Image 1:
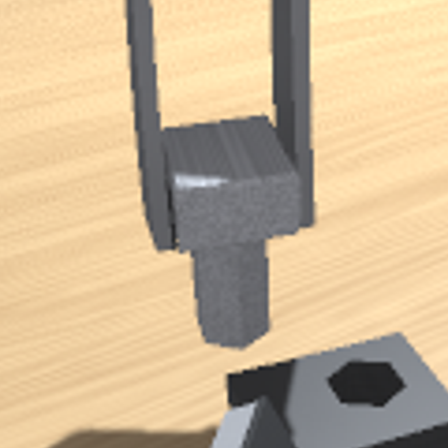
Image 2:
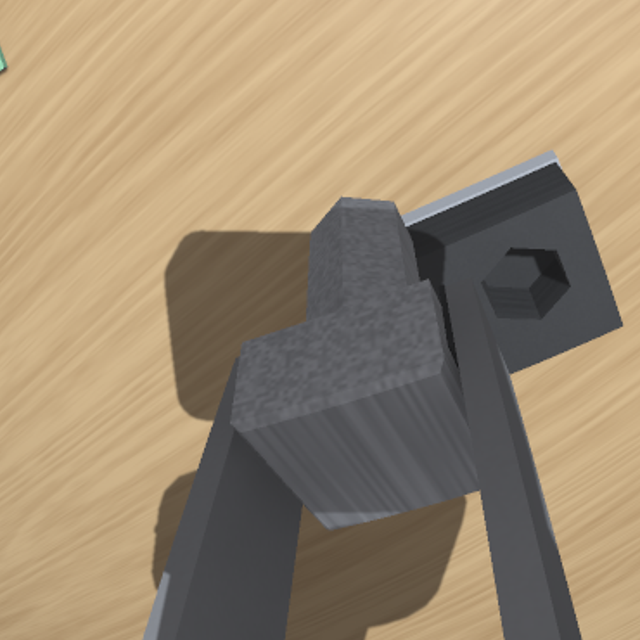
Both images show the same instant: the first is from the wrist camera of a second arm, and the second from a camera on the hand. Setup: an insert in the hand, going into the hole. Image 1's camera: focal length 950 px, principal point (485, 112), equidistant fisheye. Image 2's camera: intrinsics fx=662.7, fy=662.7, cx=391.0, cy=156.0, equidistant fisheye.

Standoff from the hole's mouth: 5 mm
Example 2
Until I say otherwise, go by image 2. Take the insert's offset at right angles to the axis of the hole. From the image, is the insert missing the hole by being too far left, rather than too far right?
Yes
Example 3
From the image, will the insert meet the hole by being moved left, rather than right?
No
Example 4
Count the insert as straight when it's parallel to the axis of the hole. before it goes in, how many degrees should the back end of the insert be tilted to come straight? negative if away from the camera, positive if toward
+8°
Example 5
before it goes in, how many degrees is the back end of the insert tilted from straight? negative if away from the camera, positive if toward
-8°
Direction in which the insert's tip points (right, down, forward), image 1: [-0.11, 0.86, 0.49]
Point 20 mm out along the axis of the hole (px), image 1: (364, 314)
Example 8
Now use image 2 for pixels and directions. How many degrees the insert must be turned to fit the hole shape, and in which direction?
3° counterclockwise
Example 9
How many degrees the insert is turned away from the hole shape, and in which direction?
3° clockwise
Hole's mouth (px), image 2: (526, 285)
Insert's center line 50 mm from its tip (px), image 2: (376, 447)
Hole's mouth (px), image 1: (366, 382)
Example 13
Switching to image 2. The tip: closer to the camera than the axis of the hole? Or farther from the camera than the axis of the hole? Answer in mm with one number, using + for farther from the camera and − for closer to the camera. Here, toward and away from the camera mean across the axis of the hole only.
-22
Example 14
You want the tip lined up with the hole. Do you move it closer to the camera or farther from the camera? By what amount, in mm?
Farther, 22 mm
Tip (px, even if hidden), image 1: (233, 327)
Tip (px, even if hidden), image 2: (361, 234)
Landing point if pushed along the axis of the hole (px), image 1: (234, 342)
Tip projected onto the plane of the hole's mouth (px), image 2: (362, 223)
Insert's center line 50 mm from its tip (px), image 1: (224, 160)
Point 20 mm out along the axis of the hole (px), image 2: (548, 339)
